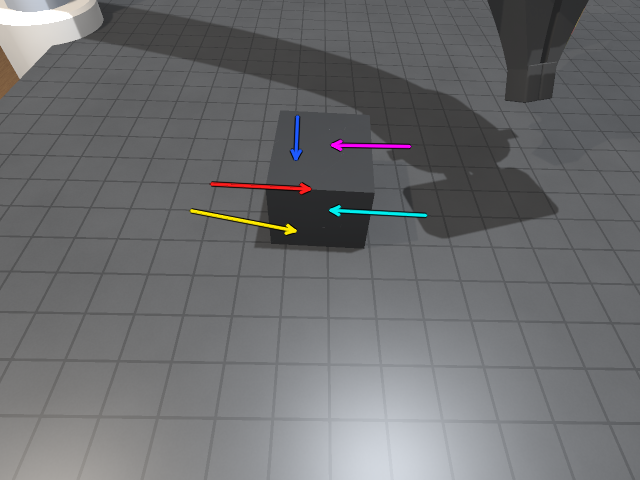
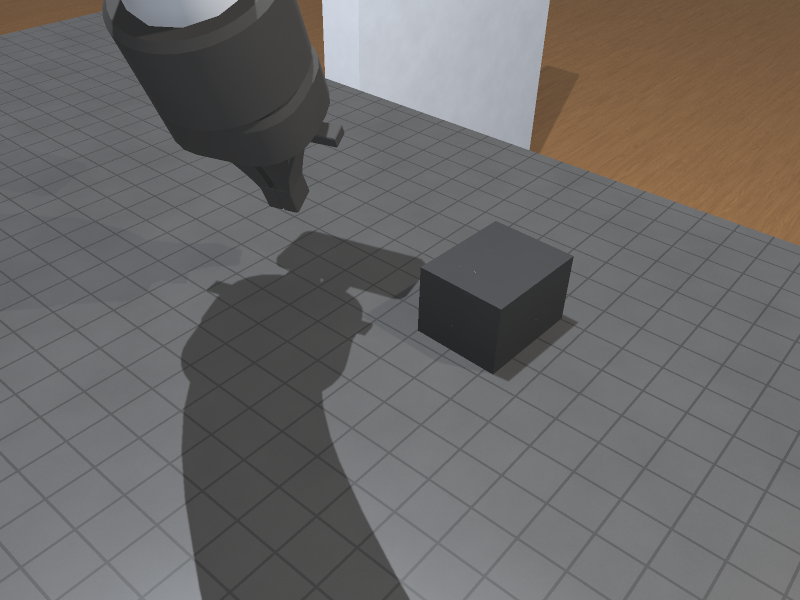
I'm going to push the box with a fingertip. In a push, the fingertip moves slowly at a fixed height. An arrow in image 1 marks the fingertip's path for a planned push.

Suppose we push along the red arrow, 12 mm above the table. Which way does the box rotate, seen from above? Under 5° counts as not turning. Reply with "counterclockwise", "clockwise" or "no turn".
no turn
